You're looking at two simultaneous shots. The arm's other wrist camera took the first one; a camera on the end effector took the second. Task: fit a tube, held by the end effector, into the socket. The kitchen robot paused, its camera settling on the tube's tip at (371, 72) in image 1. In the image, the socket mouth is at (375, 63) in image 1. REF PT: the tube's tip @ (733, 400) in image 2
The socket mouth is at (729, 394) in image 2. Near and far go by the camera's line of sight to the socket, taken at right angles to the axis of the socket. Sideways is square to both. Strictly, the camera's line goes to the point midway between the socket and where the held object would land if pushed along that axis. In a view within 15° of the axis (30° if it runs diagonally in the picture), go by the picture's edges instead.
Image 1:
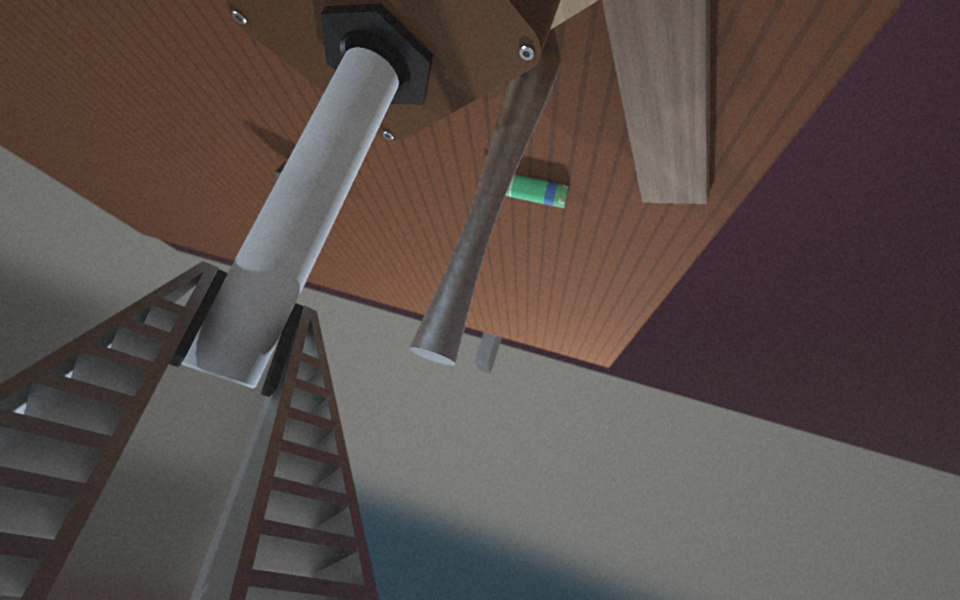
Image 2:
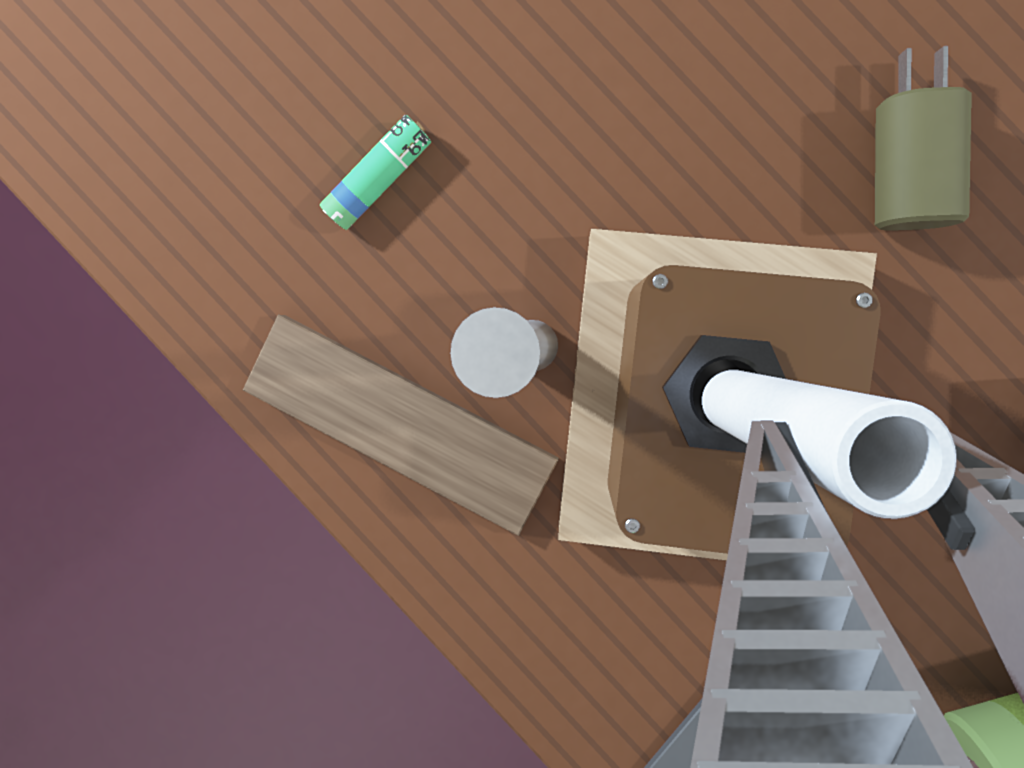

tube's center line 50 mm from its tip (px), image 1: (304, 204)
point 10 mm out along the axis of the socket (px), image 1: (363, 86)
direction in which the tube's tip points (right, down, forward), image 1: [0.31, -0.90, 0.31]
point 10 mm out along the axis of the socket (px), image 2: (737, 397)
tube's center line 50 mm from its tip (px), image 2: (786, 420)
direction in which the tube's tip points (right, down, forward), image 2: [0.08, -0.07, 0.99]
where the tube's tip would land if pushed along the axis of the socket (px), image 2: (729, 399)
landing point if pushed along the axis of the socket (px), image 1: (377, 61)
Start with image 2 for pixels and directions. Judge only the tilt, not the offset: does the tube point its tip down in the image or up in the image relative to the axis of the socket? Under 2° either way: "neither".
neither
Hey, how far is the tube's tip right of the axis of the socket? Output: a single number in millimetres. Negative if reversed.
0.1
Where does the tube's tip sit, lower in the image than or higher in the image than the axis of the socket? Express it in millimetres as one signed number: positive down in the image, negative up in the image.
1.3
